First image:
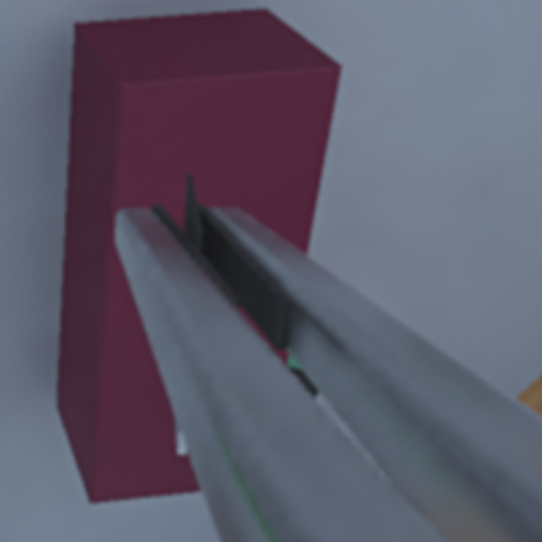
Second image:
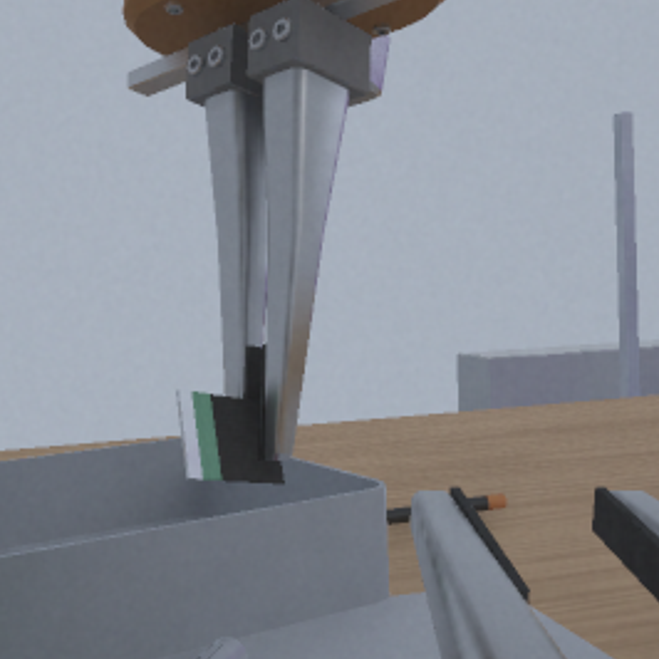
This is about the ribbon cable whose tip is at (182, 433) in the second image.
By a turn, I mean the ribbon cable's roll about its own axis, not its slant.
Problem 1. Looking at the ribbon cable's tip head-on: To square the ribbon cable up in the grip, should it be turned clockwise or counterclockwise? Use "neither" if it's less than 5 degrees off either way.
Clockwise

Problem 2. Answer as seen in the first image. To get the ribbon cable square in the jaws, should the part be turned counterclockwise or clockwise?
Counterclockwise

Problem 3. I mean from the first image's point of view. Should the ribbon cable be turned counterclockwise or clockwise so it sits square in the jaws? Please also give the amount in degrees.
Counterclockwise, 16 degrees

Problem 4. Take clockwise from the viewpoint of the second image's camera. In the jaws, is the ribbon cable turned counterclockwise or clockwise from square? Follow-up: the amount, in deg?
Counterclockwise, 16 degrees
